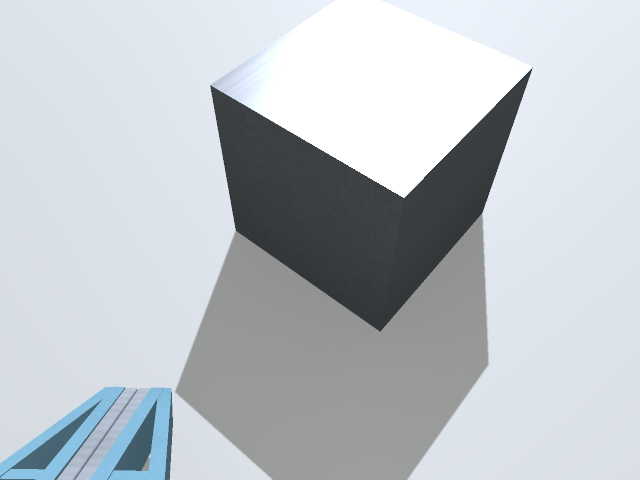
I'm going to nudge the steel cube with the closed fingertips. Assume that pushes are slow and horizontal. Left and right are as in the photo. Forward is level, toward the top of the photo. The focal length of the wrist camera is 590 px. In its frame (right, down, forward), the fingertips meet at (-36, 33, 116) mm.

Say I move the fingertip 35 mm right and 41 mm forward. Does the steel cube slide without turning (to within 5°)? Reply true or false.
true
